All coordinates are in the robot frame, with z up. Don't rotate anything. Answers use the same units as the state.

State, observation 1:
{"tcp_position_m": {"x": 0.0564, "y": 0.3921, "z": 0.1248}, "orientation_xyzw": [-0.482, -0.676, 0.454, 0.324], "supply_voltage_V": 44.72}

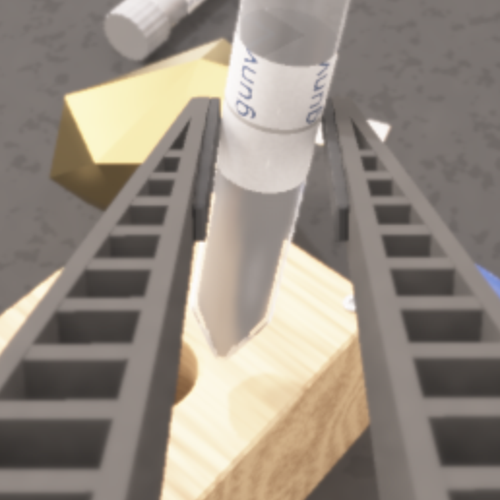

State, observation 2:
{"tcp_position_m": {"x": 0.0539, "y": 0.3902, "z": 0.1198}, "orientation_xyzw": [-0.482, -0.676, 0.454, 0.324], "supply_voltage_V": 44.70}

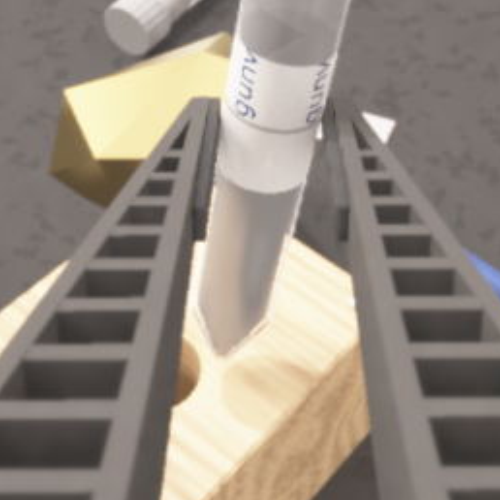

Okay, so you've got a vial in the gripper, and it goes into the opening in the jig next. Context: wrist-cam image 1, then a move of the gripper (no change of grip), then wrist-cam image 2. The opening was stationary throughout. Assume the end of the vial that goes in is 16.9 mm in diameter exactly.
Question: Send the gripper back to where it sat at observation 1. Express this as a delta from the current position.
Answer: {"x": 0.0025, "y": 0.0019, "z": 0.0050}
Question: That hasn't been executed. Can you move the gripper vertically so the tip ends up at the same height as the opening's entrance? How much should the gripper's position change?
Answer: {"x": 0.0000, "y": 0.0000, "z": -0.0065}
